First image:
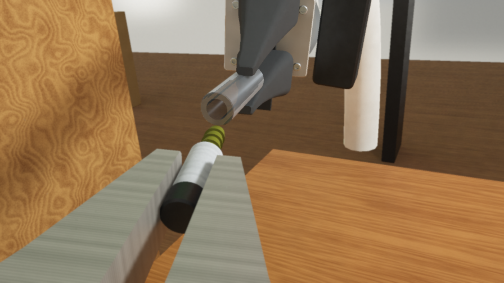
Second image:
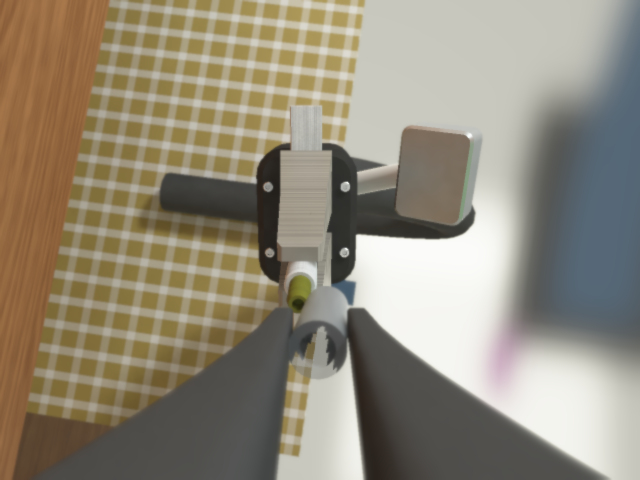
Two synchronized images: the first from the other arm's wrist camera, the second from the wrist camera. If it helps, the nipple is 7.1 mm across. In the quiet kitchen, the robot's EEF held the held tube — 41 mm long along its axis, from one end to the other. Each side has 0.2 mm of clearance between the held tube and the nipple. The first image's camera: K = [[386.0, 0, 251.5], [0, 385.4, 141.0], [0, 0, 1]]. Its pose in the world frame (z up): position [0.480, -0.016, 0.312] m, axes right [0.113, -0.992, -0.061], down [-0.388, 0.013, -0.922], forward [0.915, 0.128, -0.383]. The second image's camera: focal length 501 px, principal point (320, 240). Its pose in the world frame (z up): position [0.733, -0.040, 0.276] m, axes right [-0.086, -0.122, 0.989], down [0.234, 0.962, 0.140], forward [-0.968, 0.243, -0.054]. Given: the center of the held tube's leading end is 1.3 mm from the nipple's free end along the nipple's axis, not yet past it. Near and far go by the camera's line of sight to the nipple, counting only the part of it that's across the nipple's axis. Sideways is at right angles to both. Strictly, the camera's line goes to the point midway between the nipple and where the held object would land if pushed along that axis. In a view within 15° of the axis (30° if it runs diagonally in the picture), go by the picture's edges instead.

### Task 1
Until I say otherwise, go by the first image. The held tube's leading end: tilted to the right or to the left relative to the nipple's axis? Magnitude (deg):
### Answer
left, 10°
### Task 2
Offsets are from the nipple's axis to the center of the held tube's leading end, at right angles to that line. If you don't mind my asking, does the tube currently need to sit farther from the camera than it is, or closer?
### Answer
farther
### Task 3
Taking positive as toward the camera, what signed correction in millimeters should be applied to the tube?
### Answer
-7.4 mm
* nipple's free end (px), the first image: (216, 132)
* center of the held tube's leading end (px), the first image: (216, 109)
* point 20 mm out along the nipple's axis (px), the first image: (226, 109)
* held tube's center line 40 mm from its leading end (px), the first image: (249, 79)
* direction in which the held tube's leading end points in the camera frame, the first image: [-0.27, 0.39, -0.88]
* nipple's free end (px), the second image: (298, 304)
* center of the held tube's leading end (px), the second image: (326, 307)
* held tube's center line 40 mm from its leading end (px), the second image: (317, 348)
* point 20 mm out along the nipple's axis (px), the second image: (294, 334)
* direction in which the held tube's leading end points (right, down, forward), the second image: [0.06, -0.08, 1.00]
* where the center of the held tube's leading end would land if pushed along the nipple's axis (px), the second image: (326, 305)
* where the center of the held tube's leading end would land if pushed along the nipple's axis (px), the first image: (215, 111)
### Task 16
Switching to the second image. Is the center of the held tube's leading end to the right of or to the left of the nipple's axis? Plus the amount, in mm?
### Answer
right, 8.1 mm
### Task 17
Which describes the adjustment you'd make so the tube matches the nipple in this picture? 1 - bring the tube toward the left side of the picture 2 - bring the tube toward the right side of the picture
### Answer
1
